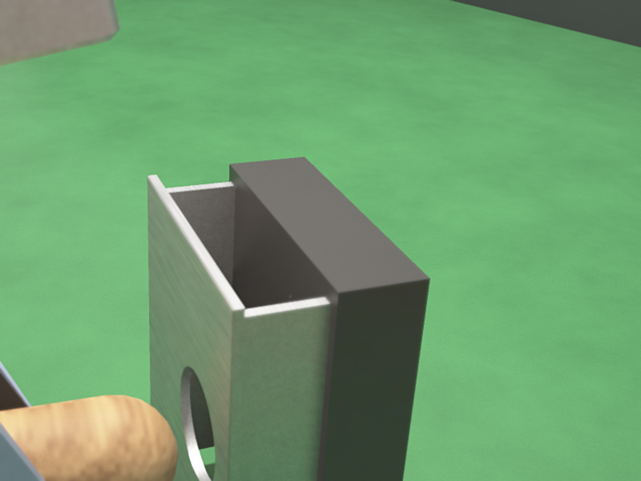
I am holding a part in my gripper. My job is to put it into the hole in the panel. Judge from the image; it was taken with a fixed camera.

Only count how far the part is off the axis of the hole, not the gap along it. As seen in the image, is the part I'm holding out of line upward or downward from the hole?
downward
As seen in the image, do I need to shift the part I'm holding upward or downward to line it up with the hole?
upward
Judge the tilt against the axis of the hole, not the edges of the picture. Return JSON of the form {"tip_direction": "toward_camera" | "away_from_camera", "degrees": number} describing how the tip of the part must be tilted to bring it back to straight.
{"tip_direction": "away_from_camera", "degrees": 2}
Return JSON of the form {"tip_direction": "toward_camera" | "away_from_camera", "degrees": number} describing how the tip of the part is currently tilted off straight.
{"tip_direction": "toward_camera", "degrees": 2}
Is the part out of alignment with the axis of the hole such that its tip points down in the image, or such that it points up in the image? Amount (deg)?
Down, 2 degrees
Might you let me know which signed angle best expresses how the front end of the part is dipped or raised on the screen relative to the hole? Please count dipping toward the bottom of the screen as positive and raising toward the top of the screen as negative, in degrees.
+2°
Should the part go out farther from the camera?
Yes
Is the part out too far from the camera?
No
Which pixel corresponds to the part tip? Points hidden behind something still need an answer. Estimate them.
[174, 448]
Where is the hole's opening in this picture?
[196, 426]
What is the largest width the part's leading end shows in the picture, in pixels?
25 px
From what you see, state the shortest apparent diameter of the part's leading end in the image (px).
4 px
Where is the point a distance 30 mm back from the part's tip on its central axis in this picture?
[51, 470]
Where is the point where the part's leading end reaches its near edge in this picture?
[177, 447]
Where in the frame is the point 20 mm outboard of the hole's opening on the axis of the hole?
[119, 441]
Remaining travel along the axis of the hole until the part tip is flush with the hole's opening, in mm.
7.8 mm
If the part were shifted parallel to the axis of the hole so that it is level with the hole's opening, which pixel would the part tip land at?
[205, 442]
